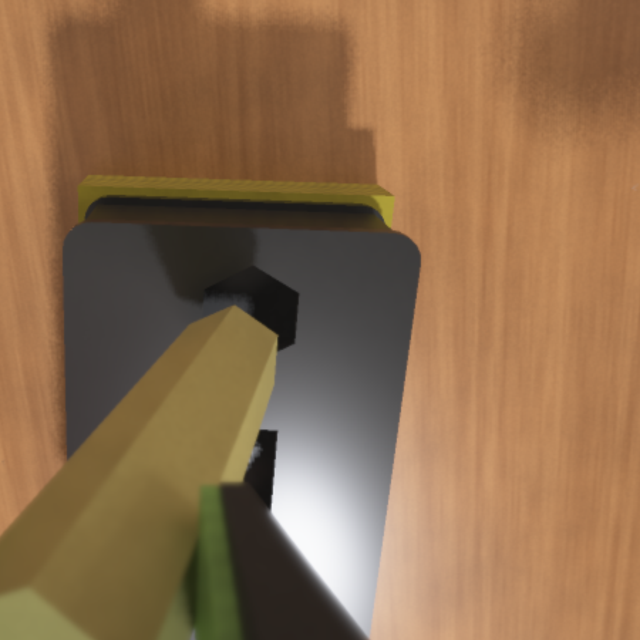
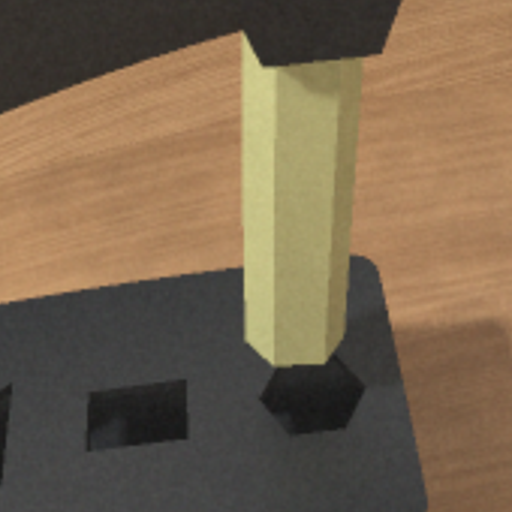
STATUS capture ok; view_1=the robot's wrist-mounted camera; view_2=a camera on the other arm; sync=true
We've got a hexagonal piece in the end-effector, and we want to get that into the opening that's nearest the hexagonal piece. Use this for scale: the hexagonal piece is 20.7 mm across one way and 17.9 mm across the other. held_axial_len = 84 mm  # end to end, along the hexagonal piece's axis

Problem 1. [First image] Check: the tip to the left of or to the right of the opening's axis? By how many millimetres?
5.0 mm left

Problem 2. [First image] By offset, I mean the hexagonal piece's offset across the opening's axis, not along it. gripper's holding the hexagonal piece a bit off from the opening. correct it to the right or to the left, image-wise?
to the right

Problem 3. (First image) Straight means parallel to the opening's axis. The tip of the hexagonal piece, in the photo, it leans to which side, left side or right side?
right

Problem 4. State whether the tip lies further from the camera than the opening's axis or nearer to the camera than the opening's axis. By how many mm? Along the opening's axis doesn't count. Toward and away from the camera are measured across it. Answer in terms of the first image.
1.7 mm further

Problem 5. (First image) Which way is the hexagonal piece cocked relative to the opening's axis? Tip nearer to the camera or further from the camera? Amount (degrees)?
8.4 deg further

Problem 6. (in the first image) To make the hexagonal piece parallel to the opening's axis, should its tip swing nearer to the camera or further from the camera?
Nearer
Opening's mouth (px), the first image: [249, 316]
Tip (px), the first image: [231, 354]
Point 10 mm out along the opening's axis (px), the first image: [253, 335]
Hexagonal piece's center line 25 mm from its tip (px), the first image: [203, 402]
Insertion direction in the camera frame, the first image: [0.05, -0.27, 0.96]
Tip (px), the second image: [295, 338]
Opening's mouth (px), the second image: [312, 392]
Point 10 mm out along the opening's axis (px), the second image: [310, 365]
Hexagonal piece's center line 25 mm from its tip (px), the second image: [297, 234]
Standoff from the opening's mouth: 13.9 mm
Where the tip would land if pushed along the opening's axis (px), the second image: [298, 377]
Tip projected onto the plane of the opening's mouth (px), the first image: [228, 326]
